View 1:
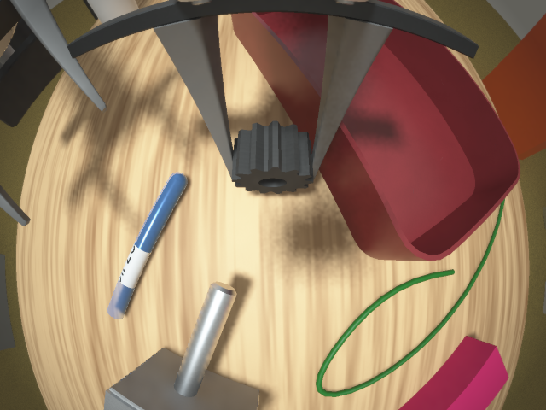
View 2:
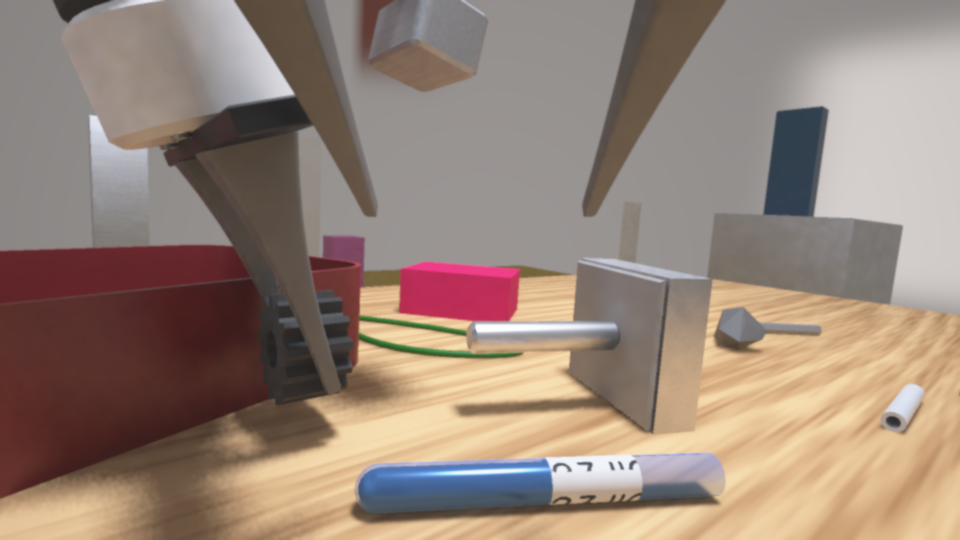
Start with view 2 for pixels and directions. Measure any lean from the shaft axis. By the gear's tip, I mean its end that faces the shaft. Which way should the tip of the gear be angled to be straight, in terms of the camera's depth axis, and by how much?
Toward the camera, 21°

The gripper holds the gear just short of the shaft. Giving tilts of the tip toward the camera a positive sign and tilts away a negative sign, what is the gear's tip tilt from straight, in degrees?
-21°

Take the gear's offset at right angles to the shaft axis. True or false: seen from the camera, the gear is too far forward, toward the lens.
False

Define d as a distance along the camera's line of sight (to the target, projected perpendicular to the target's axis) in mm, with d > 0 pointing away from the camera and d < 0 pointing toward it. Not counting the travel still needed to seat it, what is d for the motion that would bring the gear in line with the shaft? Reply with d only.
-2.4

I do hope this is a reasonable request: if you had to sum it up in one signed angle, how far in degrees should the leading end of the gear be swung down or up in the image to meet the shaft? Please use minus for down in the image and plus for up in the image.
-6°
